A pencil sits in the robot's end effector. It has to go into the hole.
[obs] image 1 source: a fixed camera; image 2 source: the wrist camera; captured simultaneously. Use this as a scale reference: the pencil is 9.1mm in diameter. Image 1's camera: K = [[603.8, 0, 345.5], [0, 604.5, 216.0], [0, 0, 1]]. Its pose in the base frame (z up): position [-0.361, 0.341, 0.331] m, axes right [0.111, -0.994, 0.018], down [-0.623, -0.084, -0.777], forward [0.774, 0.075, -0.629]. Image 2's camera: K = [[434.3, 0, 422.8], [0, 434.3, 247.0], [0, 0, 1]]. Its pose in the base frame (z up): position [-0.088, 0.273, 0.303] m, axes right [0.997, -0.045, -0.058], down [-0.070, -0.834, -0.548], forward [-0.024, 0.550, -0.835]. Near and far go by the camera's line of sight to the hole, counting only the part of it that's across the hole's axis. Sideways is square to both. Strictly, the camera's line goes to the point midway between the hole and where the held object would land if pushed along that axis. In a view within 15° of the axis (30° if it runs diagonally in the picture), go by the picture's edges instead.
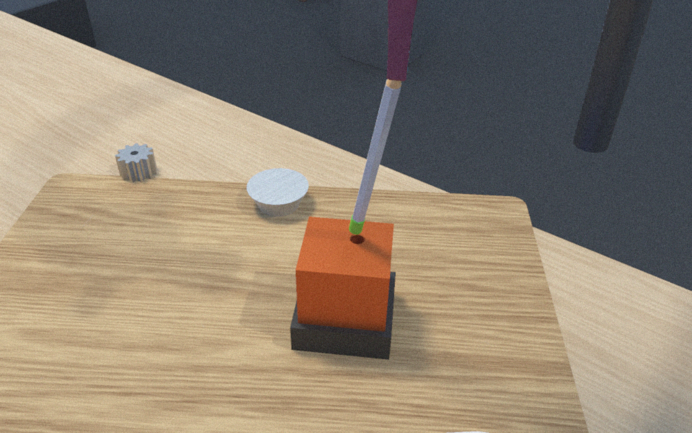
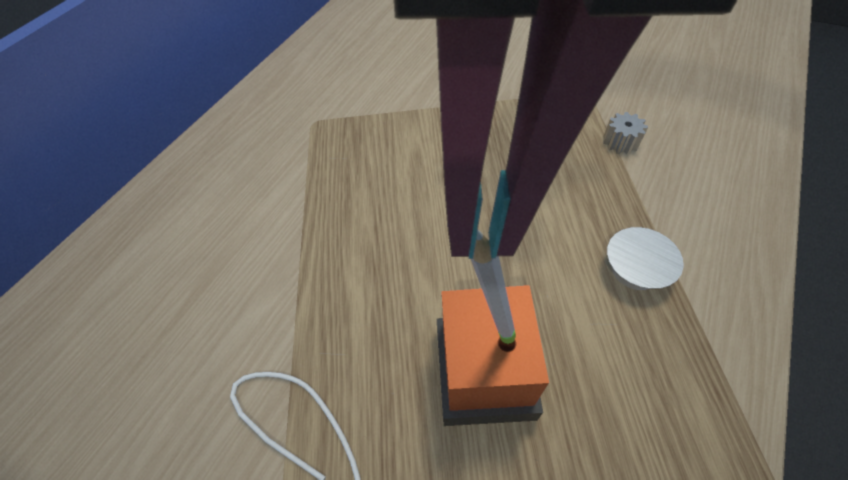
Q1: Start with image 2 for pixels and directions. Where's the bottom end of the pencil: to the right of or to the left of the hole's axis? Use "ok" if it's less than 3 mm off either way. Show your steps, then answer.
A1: Lower end at (507, 335), hole at (506, 343)
Gap along the axis ≈ 7.5 mm
Pushed straight in, it lands at (506, 340)
Its miss has a component of 1.2 px to the left
Scale that way ≈ 1.77 px/mm
Offset = 1.2 / 1.77 = 0.7 mm
Answer: ok

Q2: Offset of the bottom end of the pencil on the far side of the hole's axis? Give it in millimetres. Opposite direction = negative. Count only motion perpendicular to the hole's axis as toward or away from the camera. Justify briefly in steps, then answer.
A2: Image 2: lower end at (507, 335), hole at (506, 343)
Image 1: lower end at (355, 230), hole at (357, 238)
Let g be the gap along the axis, d the offset away from image 2's camera, and s the offset to the right in image 2
s ≈ -0.7 mm
In image 2 it looks 4.3 mm out along the axis: 0.37 g + 0.93 d = 4.3
In image 1 it looks 5.8 mm out along the axis: 0.75 g + 0.3 d + 0.59 s = 5.8
Solving: g = 7.7 mm, d = 1.6 mm
Answer: 1.6

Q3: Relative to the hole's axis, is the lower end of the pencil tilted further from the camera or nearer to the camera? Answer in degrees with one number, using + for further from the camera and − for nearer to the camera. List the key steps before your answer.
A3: Lower end at (507, 335)
50 mm back along its center line: (501, 312)
If it were straight, that would be at (518, 295)
The difference has a component of 20.3 px nearer to the camera
At about 1.91 px/mm, that's 20.3 / 1.91 = 10.6 mm
Its tail end leans asin(10.6 / 50) = 12° that way, so its lower end points further from the camera
Answer: 12

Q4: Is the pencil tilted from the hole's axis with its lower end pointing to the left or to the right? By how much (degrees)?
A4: Right, 6 deg
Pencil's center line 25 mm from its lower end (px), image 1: (361, 206)
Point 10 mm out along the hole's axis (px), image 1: (357, 227)
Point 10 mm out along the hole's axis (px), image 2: (508, 336)
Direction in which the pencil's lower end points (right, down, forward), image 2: [0.24, 0.39, 0.89]
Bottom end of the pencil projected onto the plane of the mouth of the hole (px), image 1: (354, 238)

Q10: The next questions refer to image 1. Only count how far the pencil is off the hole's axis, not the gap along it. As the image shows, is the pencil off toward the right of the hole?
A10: No

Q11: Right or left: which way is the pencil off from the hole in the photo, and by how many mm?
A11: Left, 1.8 mm
